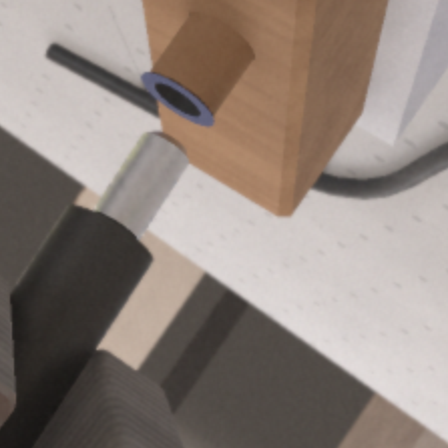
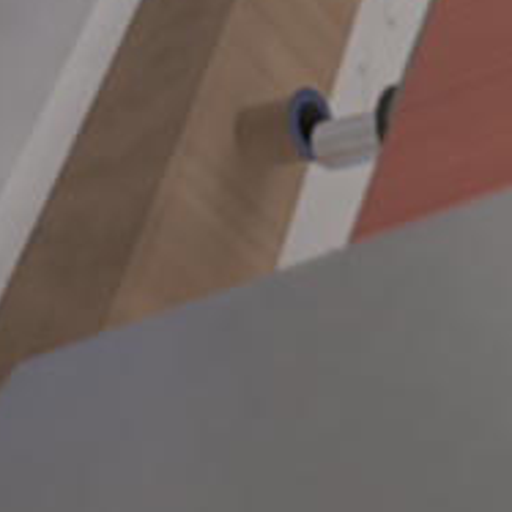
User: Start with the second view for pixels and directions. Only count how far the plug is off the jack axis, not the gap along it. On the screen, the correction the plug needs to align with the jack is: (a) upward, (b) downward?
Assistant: (a) upward
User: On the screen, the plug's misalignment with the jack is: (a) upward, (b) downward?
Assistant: (b) downward
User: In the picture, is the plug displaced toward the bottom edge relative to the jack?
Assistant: Yes
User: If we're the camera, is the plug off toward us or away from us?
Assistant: toward us
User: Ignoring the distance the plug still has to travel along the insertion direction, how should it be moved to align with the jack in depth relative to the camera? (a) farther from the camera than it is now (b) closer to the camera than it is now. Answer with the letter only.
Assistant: a
